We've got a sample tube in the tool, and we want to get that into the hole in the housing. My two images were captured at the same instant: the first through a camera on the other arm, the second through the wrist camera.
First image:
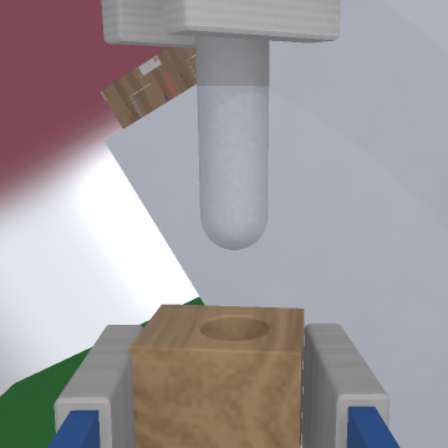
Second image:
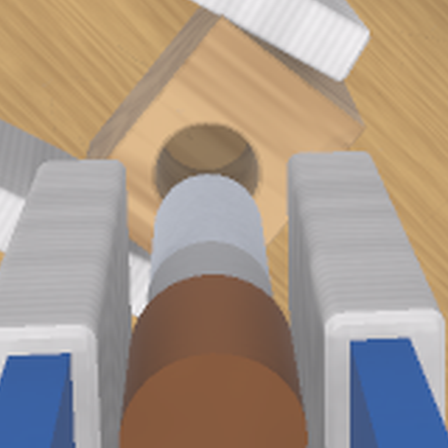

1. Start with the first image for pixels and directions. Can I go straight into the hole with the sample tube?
Yes. It's lined up and straight, so guide it straight in.
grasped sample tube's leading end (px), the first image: (234, 248)
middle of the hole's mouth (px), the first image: (235, 326)
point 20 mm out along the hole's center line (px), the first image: (234, 204)
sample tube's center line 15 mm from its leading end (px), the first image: (233, 151)
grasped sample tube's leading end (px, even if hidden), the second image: (208, 211)
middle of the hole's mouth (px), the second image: (207, 175)
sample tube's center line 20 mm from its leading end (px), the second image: (209, 282)
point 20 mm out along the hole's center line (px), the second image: (208, 234)
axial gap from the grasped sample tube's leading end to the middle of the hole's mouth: 13.1 mm
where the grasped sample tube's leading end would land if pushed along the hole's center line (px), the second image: (207, 175)
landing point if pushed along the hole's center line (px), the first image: (235, 326)
